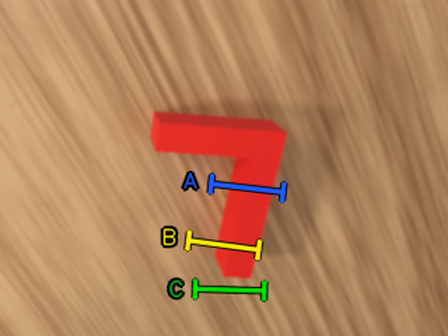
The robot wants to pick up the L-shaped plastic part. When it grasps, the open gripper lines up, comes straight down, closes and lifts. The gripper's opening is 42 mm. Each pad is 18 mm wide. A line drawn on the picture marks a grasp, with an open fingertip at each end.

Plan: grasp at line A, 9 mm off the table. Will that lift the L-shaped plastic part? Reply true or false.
true
